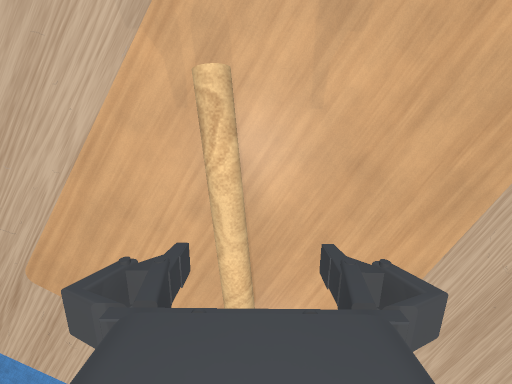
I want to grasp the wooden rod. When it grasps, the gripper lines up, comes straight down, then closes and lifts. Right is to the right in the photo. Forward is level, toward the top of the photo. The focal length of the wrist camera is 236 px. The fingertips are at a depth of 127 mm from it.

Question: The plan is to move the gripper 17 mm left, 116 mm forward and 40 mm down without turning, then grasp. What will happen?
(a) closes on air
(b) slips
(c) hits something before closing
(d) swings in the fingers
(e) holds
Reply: a

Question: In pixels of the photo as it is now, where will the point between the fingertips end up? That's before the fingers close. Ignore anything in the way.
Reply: (225, 42)

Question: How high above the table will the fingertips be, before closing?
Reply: 7 mm
